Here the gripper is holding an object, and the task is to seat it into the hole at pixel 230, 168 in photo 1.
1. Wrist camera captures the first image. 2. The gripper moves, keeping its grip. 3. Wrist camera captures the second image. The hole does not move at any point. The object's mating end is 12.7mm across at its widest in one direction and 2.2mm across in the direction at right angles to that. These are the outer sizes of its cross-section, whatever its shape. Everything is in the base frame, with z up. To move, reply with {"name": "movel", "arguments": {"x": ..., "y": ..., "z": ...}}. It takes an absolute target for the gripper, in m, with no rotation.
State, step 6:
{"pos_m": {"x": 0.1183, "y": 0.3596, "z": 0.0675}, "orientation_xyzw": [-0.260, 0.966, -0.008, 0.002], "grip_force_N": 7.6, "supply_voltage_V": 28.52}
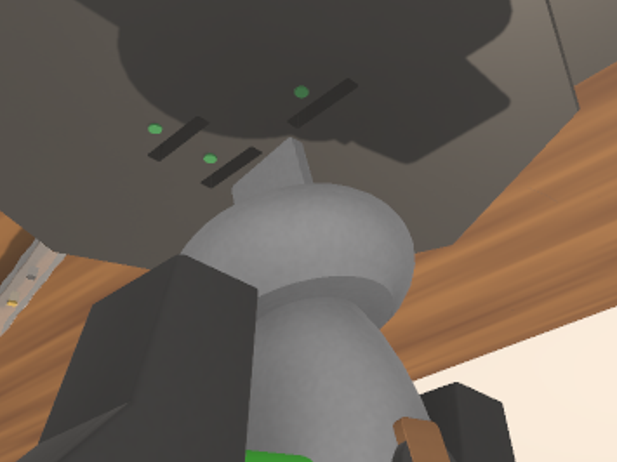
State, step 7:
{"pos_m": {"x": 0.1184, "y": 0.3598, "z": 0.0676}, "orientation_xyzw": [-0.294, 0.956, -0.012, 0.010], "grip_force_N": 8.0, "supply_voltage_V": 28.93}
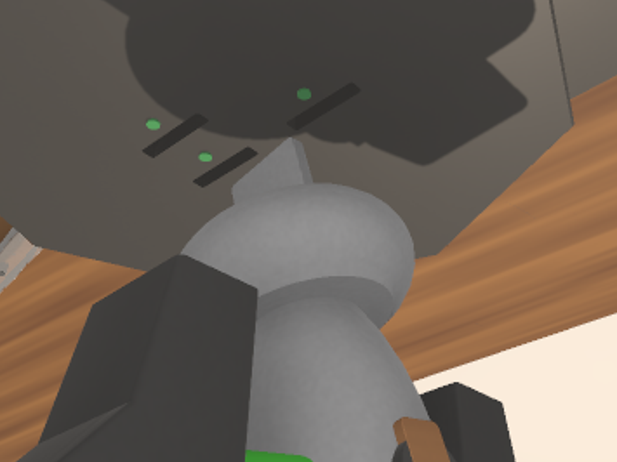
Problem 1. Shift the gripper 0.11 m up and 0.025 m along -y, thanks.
{"name": "movel", "arguments": {"x": 0.1184, "y": 0.3348, "z": 0.1776}}

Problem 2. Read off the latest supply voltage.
28.93 V
